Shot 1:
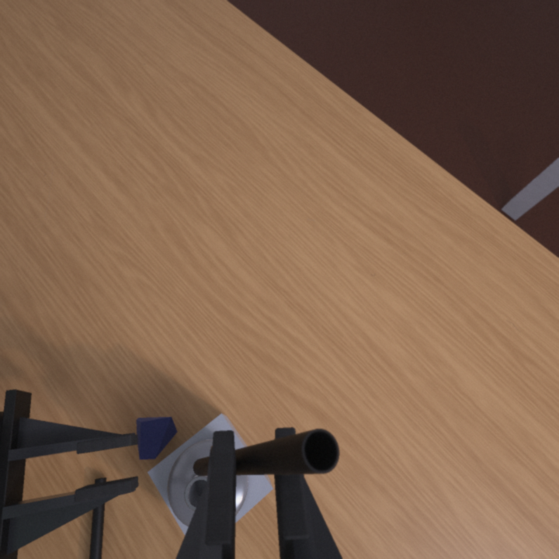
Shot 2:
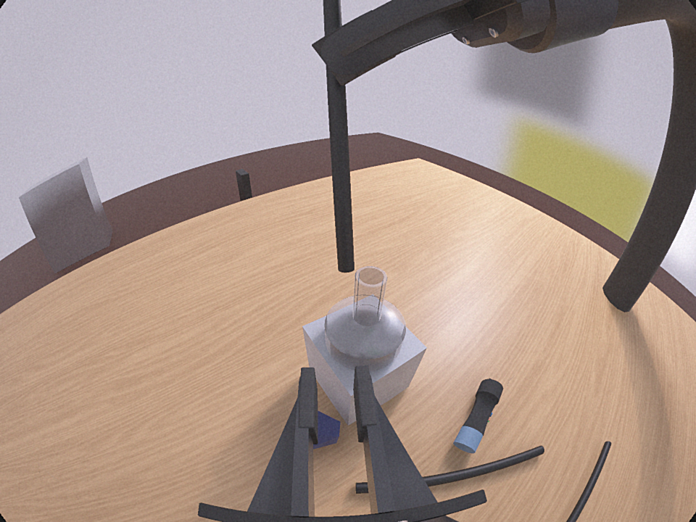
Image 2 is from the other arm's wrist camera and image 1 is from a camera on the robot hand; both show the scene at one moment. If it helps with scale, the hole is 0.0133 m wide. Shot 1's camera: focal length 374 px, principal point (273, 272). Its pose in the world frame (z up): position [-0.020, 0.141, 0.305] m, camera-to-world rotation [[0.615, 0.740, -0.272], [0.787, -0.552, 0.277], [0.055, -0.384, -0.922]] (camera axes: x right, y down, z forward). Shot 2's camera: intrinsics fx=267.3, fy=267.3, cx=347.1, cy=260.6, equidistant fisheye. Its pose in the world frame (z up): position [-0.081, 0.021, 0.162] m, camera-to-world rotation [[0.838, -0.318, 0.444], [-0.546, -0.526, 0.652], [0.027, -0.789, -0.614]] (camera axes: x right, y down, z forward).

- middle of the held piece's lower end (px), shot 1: (200, 467)
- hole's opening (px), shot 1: (200, 493)
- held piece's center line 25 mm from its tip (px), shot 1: (209, 465)
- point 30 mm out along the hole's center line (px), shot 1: (192, 503)
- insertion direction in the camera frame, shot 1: [-0.05, 0.38, 0.92]
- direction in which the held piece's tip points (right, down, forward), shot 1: [-0.32, 0.45, 0.83]
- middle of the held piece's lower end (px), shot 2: (346, 269)
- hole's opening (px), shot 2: (371, 275)
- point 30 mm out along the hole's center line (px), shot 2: (376, 225)
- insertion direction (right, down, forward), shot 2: [-0.03, 0.79, 0.61]
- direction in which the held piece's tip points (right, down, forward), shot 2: [0.05, 0.93, 0.37]
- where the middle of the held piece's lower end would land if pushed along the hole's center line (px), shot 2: (346, 274)
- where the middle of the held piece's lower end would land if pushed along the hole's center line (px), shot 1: (201, 466)
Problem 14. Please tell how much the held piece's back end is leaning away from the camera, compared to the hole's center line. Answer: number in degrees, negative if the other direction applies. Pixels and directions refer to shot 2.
16
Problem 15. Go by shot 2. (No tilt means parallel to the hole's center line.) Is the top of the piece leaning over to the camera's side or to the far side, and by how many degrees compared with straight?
To the far side, 16 degrees.
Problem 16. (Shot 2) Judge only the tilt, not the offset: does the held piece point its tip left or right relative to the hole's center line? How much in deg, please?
6 degrees right
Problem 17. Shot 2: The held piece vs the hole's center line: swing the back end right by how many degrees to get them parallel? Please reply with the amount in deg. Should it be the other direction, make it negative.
6
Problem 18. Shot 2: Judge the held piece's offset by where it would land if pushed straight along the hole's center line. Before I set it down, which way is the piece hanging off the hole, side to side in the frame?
Left
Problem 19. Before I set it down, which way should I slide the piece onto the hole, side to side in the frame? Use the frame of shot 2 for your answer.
Right
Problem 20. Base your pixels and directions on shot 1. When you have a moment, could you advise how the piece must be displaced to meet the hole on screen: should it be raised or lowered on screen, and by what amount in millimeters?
Lowered, 13.0 mm
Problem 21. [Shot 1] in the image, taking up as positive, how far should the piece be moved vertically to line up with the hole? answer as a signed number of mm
-13.0 mm
